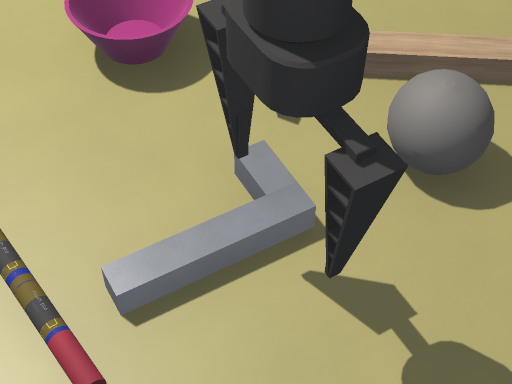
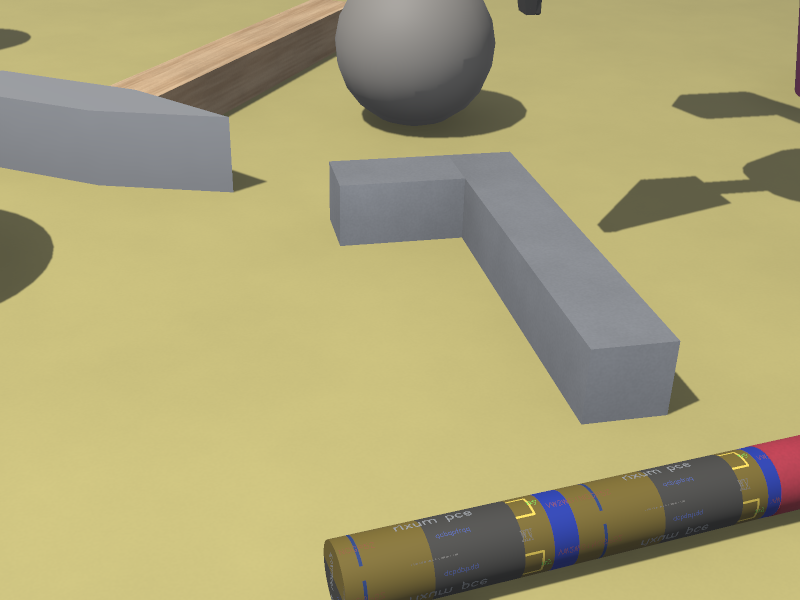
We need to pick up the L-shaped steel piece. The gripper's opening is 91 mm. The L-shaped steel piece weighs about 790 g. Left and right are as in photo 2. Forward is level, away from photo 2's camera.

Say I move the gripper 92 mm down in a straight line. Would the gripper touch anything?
Yes.
